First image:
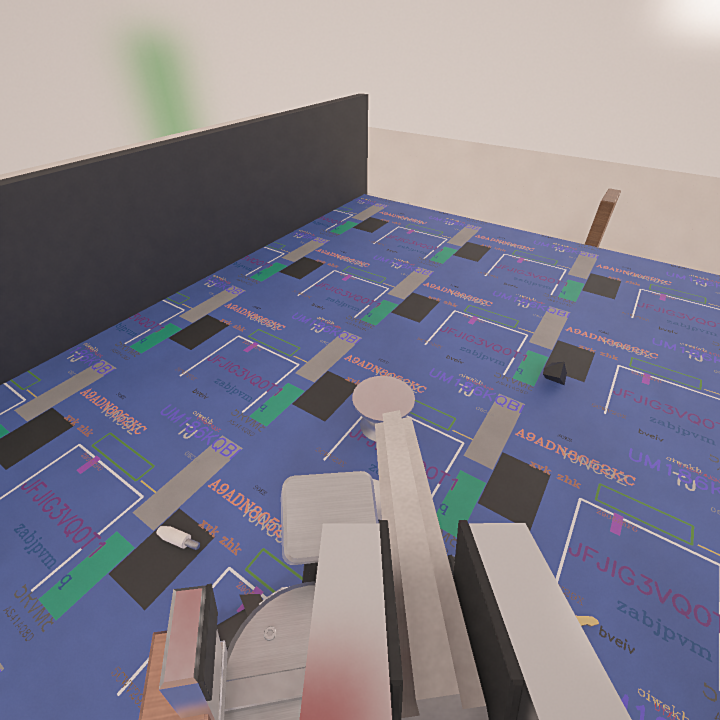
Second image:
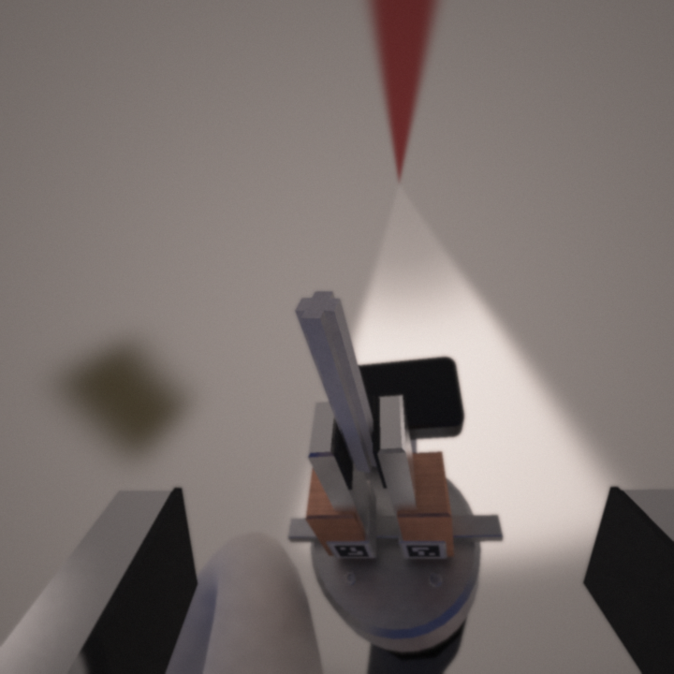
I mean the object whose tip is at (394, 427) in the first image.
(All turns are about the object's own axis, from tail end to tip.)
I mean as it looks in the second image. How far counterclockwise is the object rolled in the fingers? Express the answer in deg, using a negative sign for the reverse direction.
-12
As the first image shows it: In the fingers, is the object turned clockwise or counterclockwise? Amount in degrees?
counterclockwise, 12 deg
